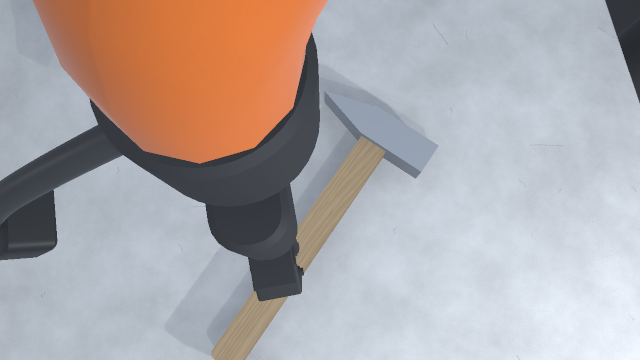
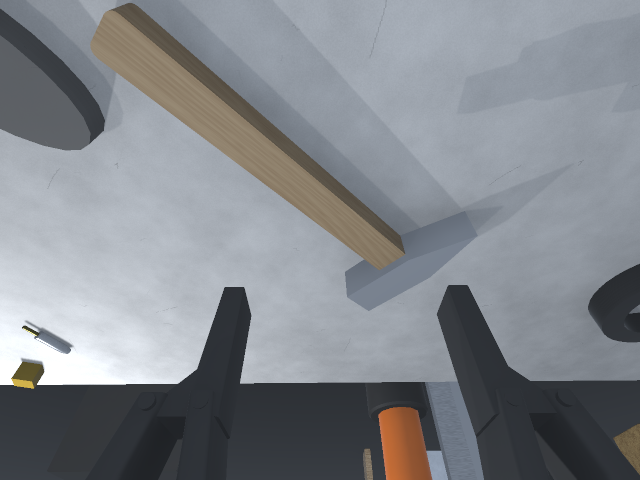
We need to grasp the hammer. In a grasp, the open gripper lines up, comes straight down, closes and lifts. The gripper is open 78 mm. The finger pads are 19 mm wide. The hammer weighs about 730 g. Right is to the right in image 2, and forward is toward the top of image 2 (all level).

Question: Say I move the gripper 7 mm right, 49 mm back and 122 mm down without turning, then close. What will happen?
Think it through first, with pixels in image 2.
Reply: Open fingertips: (290, 212) and (391, 211)
Their height above the table: 9 mm
Way in: clear.
The fingers overlap it by 13 mm from their tips.
Width at the pads: 56 mm
Once gripped, the pads press on it about 20° from head-on.
Weight: about 730 g
Center of mass: (386, 257), 61 mm horizontally from the middle of where it's gripped
That's more twist than the pads can resist.
Answer: It swings in the fingers, since they grip too far from its center of mass.
